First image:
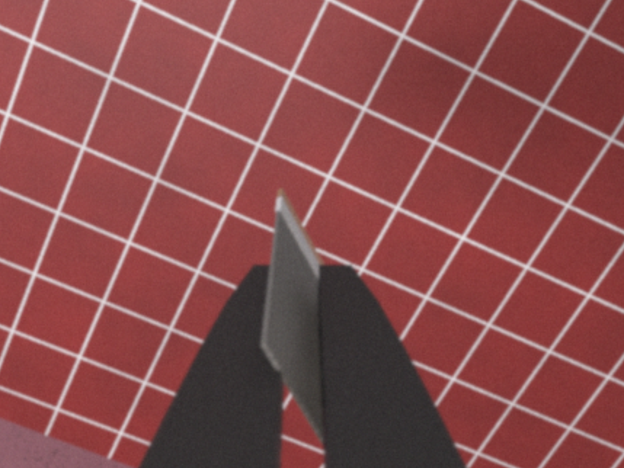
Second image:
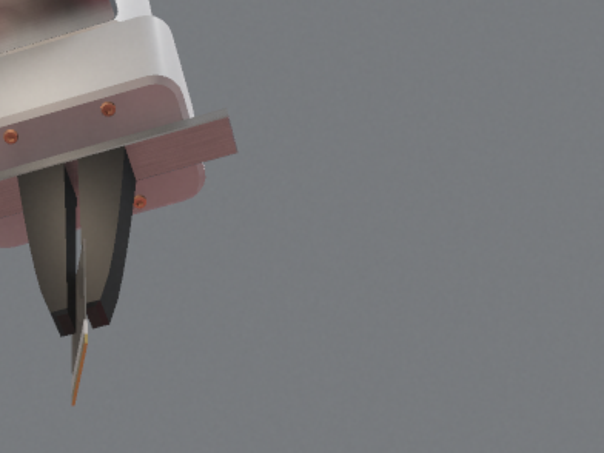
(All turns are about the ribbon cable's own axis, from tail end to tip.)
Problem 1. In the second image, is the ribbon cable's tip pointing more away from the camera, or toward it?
toward
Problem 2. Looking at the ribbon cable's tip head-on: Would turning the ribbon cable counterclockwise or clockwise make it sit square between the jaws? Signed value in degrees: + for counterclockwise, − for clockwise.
27
